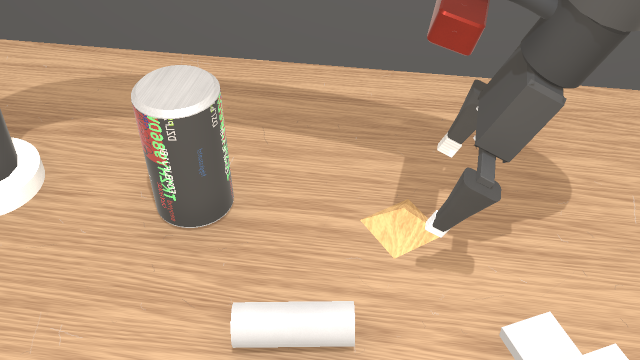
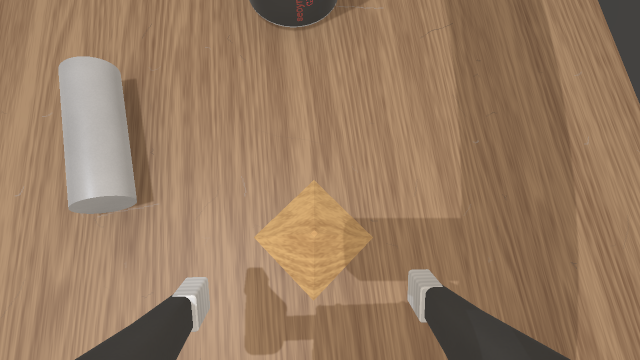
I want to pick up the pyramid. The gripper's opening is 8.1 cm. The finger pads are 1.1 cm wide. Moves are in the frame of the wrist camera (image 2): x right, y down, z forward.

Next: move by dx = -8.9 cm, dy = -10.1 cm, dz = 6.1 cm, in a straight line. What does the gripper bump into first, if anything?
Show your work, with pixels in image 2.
Path of the gripper's tip: [309, 289] to [164, 85]
Height above the table: 5.4 cm to 1.9 cm
After 10.3 cm, a finger hits the solid steel rod at [105, 146].
Answer: The solid steel rod

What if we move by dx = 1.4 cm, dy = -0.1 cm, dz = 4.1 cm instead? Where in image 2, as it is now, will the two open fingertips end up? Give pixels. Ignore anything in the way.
[262, 263] and [413, 258]

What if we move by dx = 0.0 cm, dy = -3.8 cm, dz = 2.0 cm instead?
[223, 196] and [396, 192]

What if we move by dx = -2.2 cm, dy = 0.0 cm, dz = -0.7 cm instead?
[145, 299] and [356, 291]

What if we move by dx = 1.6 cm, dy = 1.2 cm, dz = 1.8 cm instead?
[257, 304] and [431, 298]

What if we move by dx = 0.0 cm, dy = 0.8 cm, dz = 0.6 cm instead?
[214, 305] and [403, 298]

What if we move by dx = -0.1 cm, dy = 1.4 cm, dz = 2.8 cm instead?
[226, 302] and [390, 296]

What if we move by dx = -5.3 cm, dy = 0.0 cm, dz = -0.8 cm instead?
[62, 300] and [277, 292]
